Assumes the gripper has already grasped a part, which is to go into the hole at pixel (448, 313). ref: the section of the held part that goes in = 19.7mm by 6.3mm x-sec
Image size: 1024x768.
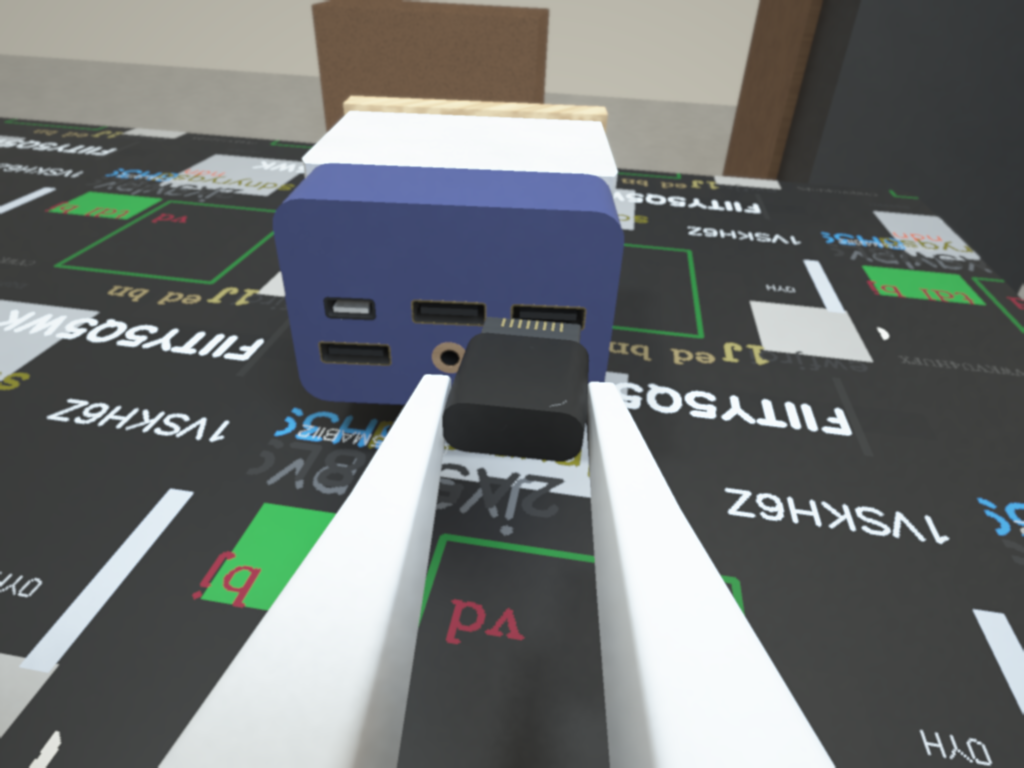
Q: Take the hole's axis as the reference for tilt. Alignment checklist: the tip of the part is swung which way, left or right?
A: right
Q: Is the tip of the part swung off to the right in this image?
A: Yes.
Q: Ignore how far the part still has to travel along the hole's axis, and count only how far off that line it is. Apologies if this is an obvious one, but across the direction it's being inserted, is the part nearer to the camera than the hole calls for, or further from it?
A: nearer
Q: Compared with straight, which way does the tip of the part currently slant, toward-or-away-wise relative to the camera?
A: Away from the camera
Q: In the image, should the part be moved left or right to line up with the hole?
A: Left
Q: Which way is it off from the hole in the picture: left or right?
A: Right
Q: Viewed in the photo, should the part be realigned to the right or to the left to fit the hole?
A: Left
